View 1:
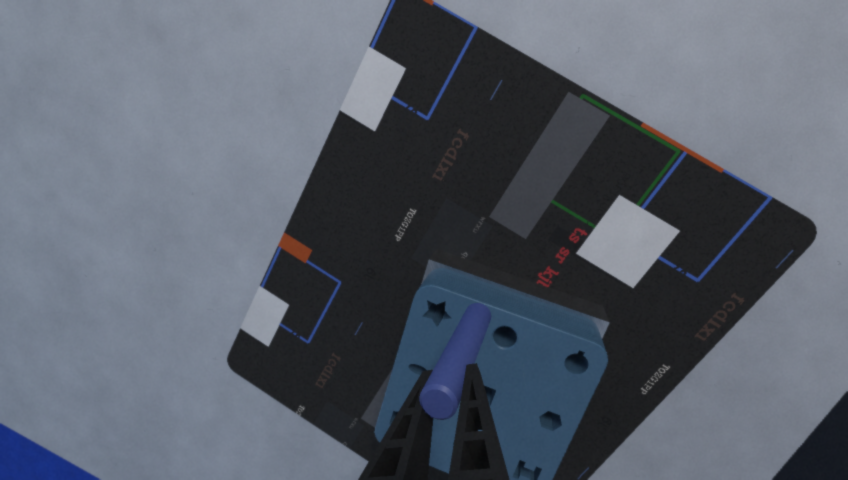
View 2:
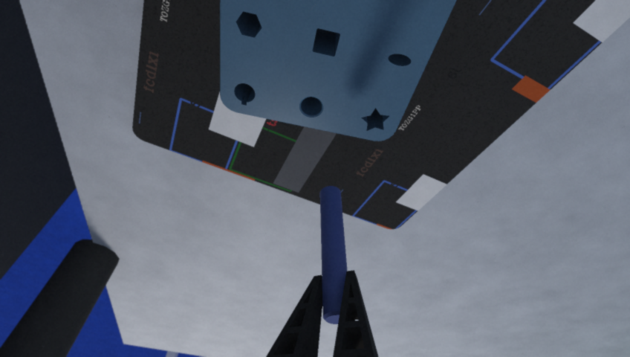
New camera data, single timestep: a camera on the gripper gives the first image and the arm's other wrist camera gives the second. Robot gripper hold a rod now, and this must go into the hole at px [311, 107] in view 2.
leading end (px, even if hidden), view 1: (478, 314)
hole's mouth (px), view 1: (504, 337)
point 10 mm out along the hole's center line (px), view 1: (503, 346)
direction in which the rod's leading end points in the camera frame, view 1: [0.29, -0.21, 0.93]
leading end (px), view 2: (330, 191)
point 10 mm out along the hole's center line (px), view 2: (310, 116)
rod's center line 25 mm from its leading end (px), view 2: (332, 226)
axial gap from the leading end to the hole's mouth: 42.2 mm
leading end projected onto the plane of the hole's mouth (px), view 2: (331, 147)
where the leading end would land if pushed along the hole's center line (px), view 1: (486, 283)

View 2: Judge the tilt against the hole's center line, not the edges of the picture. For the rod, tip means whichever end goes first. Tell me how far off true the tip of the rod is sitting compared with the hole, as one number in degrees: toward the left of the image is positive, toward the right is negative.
4°

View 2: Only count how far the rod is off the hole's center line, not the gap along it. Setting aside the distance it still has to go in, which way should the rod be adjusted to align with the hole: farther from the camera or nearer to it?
Nearer

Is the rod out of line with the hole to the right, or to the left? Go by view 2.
right

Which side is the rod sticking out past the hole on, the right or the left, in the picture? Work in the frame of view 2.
right

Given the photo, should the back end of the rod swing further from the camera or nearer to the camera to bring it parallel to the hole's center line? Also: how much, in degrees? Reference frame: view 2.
1 deg nearer

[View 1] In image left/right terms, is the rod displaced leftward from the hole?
Yes

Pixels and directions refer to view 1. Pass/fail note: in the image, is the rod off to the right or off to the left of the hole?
Off to the left
